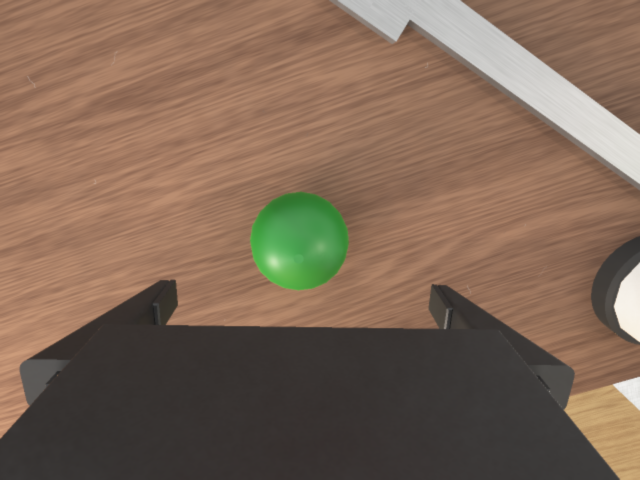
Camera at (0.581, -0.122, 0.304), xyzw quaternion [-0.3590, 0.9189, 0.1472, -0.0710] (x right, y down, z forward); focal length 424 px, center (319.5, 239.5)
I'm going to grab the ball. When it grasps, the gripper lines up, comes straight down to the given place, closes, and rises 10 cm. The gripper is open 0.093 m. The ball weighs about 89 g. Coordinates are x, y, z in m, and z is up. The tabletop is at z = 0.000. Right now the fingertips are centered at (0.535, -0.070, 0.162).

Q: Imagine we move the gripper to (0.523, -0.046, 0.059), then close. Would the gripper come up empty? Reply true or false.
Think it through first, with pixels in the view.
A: Open fingertips: (218, 257) and (369, 260)
Their height above the table: 0.059 m
Way in: clear.
The fingers overlap it by 0.006 m from their tips.
They meet a corner or a slope.
That's too steep for friction to hold.
Answer: true

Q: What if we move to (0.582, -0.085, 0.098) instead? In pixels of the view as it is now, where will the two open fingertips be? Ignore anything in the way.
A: (157, 152) and (353, 157)

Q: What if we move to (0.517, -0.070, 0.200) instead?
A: (189, 386) and (503, 389)
